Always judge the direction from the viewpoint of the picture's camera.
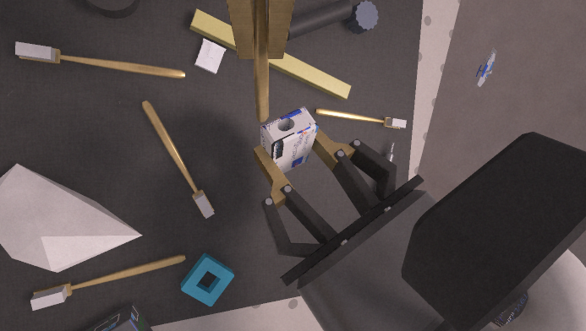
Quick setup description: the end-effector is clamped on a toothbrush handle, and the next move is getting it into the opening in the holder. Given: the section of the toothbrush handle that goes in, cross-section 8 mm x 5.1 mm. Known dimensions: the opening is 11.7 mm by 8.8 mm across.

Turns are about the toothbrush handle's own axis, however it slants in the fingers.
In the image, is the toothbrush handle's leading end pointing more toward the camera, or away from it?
away
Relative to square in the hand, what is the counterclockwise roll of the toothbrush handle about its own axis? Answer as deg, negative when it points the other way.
20
